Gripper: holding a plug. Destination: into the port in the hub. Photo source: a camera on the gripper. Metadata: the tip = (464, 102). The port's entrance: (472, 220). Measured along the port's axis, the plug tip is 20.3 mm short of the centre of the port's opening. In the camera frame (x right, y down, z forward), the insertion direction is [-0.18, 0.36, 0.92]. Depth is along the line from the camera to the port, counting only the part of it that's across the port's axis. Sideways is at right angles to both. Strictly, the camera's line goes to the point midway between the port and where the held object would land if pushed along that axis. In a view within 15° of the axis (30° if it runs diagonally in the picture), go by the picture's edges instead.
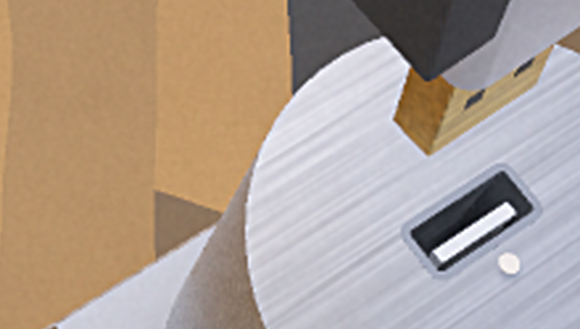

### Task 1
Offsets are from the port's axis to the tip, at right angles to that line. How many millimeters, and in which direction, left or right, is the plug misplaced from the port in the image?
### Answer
7 mm, left
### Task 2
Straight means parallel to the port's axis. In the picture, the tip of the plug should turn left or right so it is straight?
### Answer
left
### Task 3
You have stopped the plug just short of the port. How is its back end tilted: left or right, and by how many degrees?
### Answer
Left, 9.3°
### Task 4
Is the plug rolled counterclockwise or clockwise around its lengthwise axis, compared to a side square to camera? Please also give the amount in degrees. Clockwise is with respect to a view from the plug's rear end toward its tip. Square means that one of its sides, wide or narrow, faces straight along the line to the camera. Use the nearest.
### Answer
30.2° clockwise
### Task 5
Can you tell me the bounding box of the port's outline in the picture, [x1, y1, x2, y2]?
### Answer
[407, 169, 535, 274]
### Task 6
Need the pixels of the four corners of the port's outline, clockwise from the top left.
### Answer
(407, 232), (503, 169), (535, 209), (440, 274)
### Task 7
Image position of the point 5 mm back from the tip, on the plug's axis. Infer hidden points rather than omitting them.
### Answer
(478, 67)
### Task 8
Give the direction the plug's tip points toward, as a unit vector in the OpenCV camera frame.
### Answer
[-0.03, 0.43, 0.90]
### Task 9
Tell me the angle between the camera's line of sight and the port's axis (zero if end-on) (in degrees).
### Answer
33.6
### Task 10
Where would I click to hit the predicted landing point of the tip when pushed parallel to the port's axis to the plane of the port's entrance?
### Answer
(382, 209)
